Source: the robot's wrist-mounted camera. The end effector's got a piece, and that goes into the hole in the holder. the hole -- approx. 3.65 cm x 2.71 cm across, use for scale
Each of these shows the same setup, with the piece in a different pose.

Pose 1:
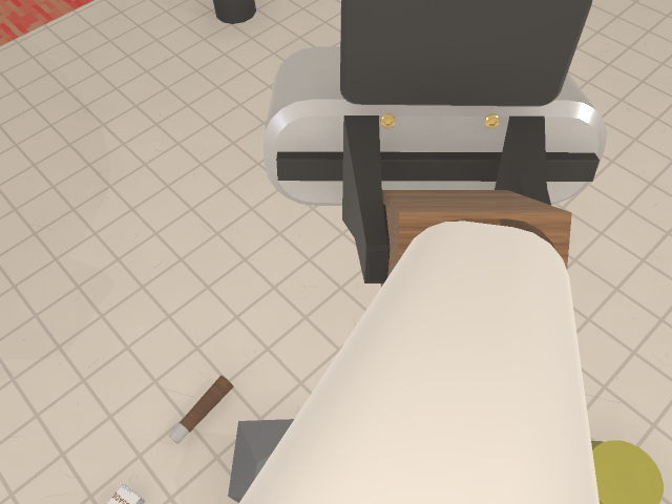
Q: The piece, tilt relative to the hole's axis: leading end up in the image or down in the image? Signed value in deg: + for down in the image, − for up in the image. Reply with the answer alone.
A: -6.8

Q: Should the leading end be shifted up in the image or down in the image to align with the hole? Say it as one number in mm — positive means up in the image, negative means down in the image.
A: -0.9

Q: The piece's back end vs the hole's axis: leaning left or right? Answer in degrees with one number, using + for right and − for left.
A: -18.0
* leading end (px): (481, 282)
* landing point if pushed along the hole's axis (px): (471, 272)
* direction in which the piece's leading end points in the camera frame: [0.31, -0.31, 0.90]

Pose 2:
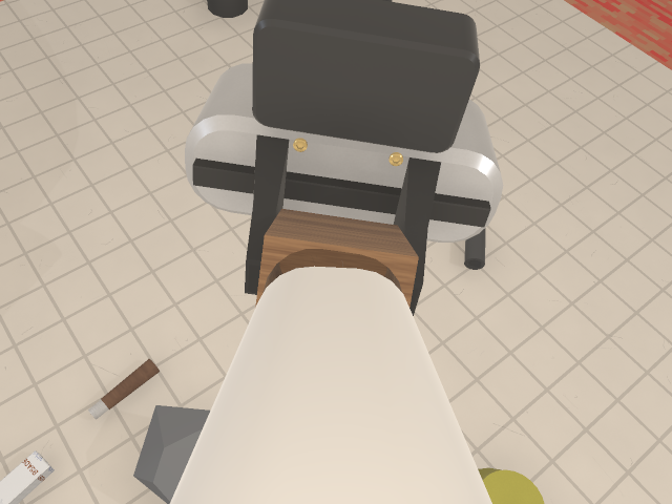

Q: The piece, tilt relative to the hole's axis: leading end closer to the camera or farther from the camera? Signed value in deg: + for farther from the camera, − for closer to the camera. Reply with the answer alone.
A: 0.0

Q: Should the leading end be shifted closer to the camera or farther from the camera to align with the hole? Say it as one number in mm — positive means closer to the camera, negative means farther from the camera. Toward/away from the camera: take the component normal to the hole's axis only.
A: 0.0

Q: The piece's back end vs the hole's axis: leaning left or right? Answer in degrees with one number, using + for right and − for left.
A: 0.0
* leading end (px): (333, 324)
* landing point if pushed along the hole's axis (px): (333, 302)
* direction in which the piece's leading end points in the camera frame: [0.00, -0.20, 0.98]

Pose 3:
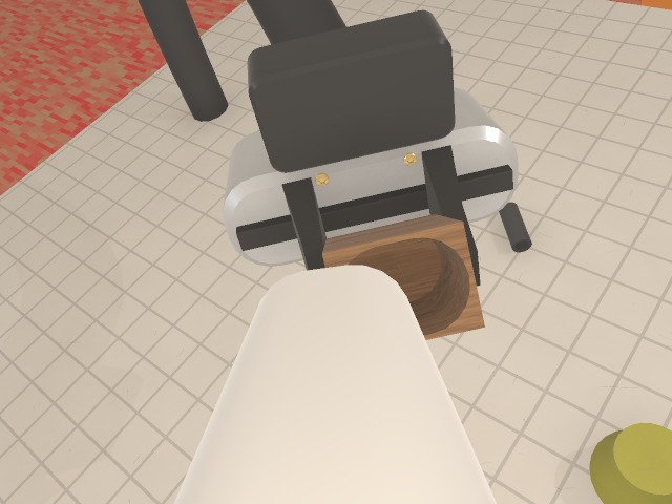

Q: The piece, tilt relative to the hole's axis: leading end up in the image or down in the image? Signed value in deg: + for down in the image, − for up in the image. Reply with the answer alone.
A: -5.7

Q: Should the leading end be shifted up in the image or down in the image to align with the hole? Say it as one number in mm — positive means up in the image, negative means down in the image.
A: 3.1

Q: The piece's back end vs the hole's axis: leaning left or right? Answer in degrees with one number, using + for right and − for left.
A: 0.8
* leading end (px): (333, 324)
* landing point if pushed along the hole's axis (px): (334, 301)
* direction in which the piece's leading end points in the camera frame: [0.00, -0.20, 0.98]

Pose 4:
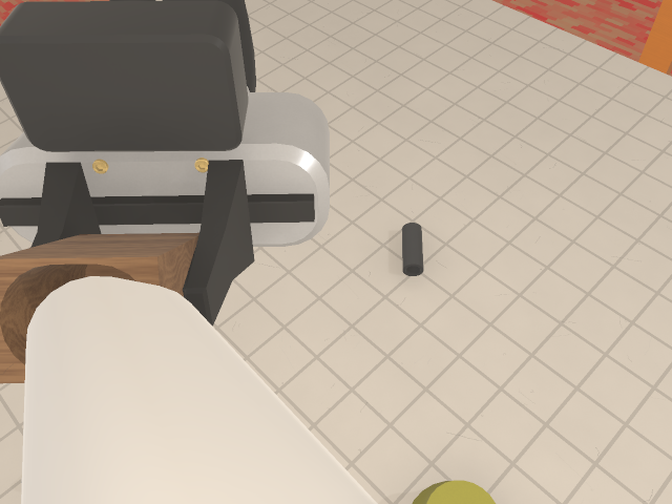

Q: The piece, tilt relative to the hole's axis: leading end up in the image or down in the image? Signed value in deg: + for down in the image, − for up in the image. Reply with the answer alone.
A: -2.8

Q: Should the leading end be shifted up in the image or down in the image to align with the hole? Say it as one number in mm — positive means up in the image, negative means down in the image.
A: 1.0

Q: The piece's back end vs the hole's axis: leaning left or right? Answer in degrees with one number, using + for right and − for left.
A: 26.3
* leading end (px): (120, 341)
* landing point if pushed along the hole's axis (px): (140, 325)
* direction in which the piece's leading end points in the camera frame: [-0.45, -0.17, 0.88]

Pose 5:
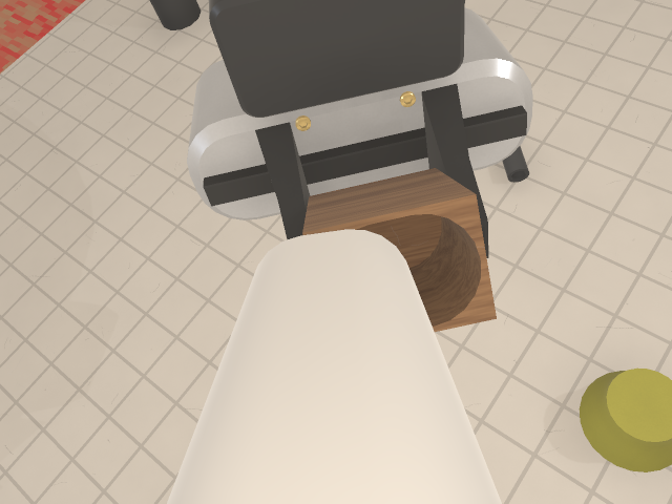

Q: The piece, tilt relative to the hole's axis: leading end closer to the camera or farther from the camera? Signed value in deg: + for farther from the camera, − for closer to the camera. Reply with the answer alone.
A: -2.1

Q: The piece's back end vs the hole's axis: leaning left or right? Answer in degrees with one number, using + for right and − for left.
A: -0.9
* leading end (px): (331, 289)
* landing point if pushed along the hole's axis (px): (331, 286)
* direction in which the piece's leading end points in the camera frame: [-0.01, -0.29, 0.96]

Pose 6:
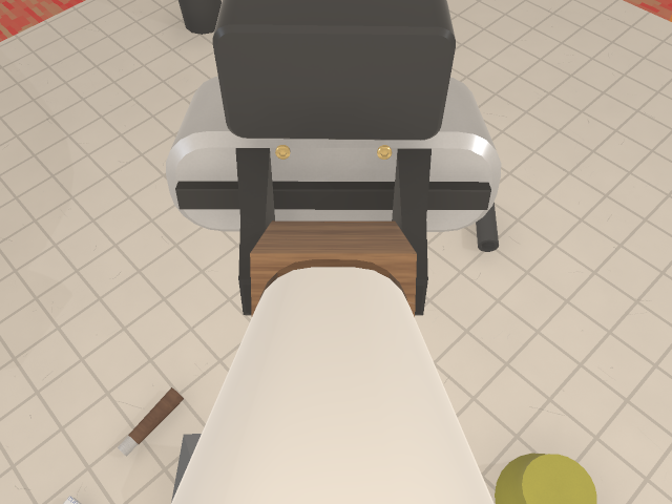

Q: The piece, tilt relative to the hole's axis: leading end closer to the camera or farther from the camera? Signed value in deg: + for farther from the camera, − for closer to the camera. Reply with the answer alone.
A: 0.0

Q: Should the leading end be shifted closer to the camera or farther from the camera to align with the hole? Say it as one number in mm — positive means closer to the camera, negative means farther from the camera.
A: 0.0

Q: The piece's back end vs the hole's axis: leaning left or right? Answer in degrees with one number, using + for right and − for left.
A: 0.0
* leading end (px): (333, 324)
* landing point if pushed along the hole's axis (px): (333, 314)
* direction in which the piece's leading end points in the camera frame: [0.00, -0.20, 0.98]

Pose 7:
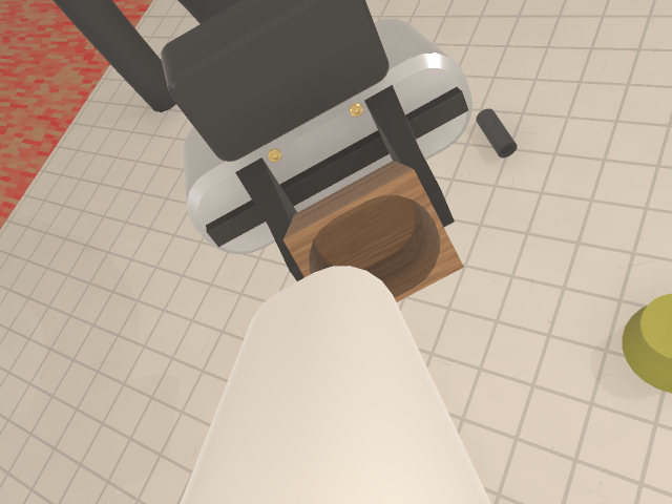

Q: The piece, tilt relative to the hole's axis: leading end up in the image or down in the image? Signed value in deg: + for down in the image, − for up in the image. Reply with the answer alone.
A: 0.9

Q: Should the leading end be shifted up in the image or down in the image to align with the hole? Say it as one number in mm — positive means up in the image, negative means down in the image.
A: 13.0

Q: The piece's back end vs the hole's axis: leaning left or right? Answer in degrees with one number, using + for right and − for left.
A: 1.0
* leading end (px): (323, 332)
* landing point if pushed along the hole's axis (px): (324, 300)
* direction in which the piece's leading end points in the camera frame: [-0.03, -0.18, 0.98]

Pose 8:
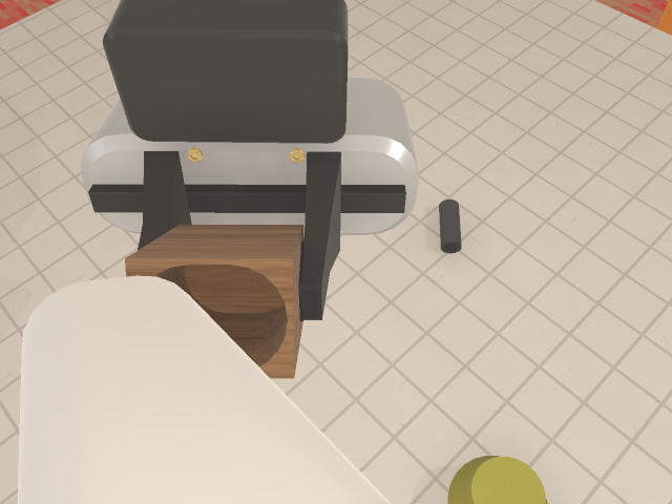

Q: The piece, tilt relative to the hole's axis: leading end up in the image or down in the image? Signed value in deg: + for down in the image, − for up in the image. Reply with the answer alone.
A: 0.0

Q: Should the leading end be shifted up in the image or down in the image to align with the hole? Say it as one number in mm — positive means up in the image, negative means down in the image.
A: -1.0

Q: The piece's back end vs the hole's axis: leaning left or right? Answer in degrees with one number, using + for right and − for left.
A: 26.6
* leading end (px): (117, 339)
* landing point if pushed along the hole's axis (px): (140, 316)
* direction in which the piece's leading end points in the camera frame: [-0.45, -0.18, 0.87]
